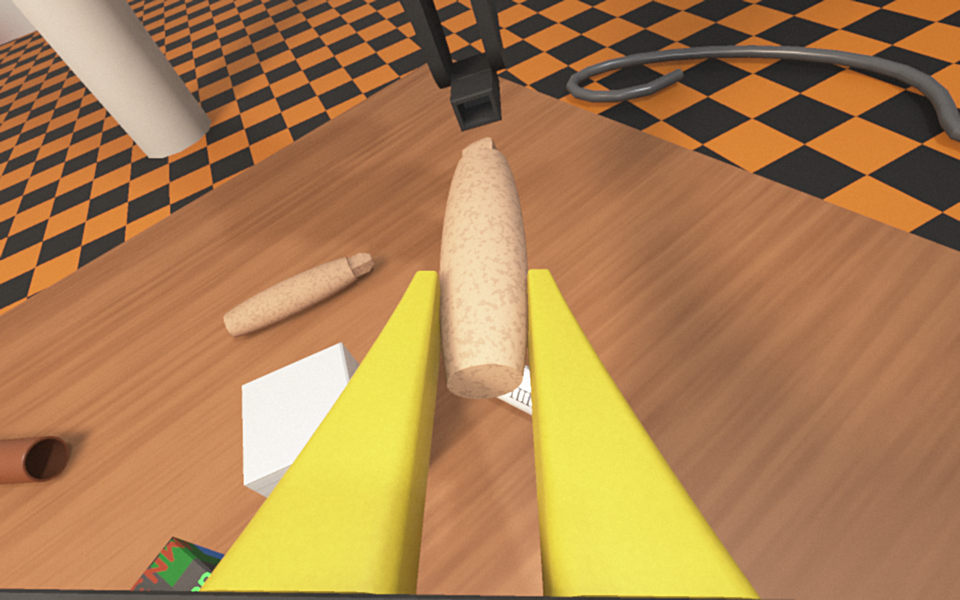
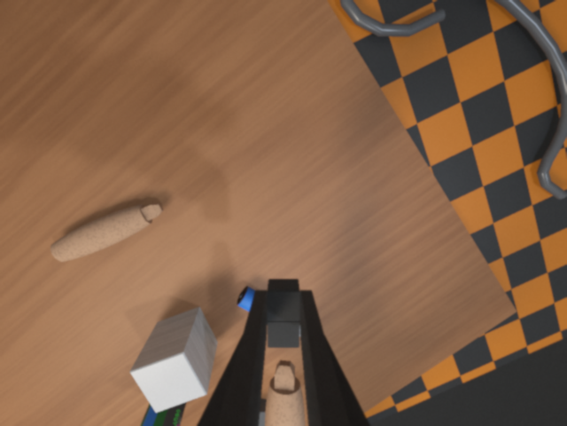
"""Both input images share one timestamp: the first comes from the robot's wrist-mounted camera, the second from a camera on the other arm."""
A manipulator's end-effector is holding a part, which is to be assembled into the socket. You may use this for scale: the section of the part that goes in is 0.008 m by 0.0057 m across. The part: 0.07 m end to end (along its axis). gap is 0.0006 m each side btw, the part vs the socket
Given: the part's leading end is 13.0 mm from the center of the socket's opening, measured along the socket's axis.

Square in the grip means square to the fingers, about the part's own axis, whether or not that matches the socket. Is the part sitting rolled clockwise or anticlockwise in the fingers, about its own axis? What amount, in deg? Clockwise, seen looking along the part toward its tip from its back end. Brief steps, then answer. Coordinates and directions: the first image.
Across its tip, its midline runs from [474, 148] to [489, 141]
Square in the fingers, that would run from [473, 145] to [489, 144]
So it's rolled about 23° anticlockwise
=> 23° anticlockwise
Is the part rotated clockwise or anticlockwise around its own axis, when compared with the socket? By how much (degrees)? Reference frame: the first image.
7° anticlockwise
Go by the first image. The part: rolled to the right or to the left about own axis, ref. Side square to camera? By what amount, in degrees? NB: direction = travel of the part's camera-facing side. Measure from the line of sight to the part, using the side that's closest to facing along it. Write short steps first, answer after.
Across its tip, its midline runs from [474, 148] to [489, 141]
Square to the camera, that would run from [473, 145] to [489, 144]
So it's rolled about 24° to the left
=> 24° left
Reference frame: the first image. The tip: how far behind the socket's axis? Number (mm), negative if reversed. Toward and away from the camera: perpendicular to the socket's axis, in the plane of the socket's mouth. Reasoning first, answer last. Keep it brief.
The first image: tip at [481, 145], socket at [476, 111]
The second image: tip at [285, 363], socket at [283, 339]
Let g be the gap along the axis, d the offset away from the first image's camera, and s the offset to the right in the first image
s ≈ 1.3 mm
In the first image it looks 8.1 mm out along the axis: 0.48 g + 0.88 d - 0.01 s = 8.1
In the second image it looks 8.8 mm out along the axis: 0.79 g - 0.59 d - 0.18 s = 8.8
Solving: g = 13.0 mm, d = 2.1 mm
=> 2.1
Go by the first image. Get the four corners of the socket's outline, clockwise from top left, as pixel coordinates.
[456, 105], [488, 94], [495, 117], [464, 127]
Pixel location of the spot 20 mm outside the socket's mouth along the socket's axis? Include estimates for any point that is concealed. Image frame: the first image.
[476, 153]
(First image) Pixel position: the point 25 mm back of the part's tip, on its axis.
[482, 207]
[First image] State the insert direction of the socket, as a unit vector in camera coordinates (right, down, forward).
[-0.01, -0.76, 0.64]
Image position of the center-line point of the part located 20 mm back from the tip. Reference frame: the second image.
[284, 402]
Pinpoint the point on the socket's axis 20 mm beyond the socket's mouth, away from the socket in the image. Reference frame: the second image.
[283, 381]
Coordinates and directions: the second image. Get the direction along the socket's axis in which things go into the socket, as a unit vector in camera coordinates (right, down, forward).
[0.00, -0.97, -0.24]
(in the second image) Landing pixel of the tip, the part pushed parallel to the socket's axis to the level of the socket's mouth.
[285, 335]
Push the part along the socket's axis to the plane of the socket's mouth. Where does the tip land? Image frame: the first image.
[481, 118]
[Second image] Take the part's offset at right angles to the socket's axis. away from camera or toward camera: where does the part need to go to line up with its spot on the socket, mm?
toward camera, 2.4 mm
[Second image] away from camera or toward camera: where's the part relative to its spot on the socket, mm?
away from camera, 2.4 mm
